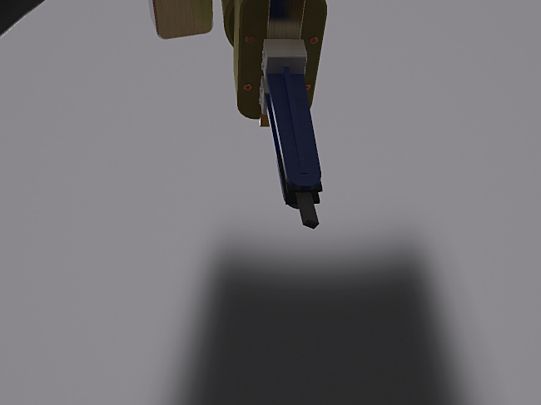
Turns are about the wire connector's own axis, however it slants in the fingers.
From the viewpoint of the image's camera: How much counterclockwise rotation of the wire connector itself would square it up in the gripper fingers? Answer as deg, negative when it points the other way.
31
